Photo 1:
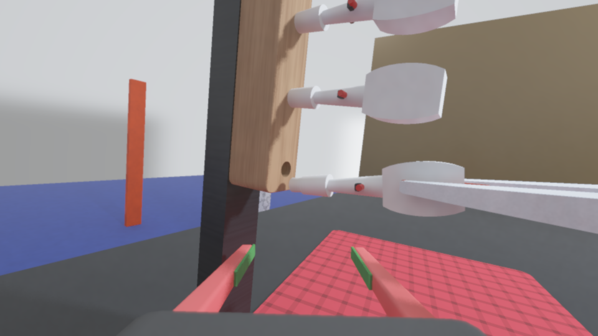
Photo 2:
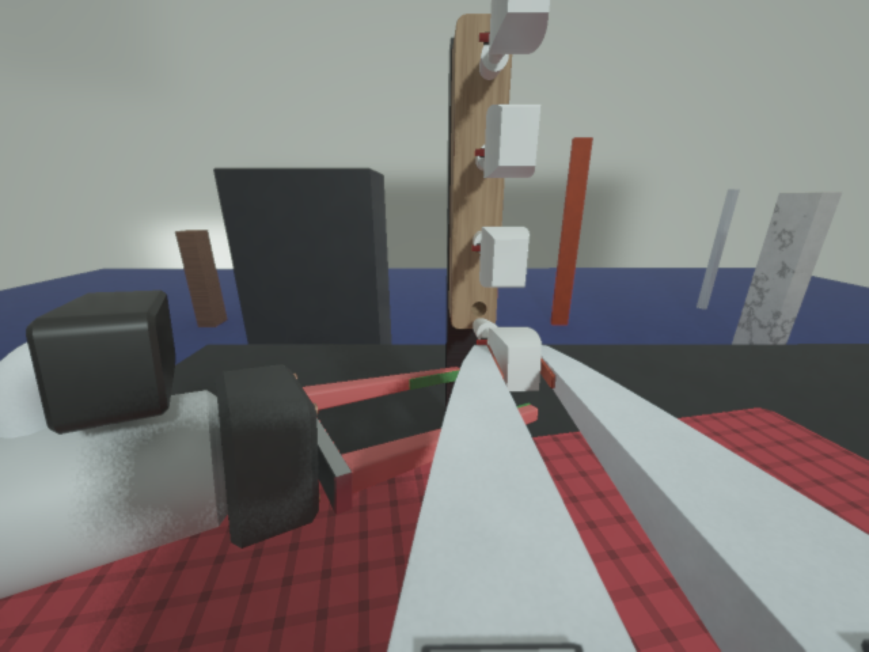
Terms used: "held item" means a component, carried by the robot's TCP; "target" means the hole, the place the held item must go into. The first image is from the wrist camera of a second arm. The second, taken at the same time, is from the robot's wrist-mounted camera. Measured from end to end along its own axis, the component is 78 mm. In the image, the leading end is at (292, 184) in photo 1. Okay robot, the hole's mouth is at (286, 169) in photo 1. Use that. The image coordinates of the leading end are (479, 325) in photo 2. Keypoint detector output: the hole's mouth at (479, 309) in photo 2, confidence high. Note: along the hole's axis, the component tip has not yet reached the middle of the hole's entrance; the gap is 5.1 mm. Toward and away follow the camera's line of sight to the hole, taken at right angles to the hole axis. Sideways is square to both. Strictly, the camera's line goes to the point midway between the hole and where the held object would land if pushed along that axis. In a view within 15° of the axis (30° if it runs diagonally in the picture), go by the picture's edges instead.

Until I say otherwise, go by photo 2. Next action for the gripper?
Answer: Swing the component's back end 7° to the left and 6° away from the viewer, pivoting on its leading end. Move the component 3 mm to the right and 7 mm toward the viewer. Then slide it straight in.
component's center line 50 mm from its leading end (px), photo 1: (389, 186)
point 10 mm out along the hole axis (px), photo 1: (301, 171)
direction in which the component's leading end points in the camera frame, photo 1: [-0.87, 0.02, 0.50]
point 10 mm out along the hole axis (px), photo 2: (481, 314)
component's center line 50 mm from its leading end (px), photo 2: (503, 348)
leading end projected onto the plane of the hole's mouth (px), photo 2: (478, 322)
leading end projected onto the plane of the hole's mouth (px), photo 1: (284, 183)
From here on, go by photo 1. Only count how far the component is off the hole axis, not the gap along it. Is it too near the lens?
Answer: No
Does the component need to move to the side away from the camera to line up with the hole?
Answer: No
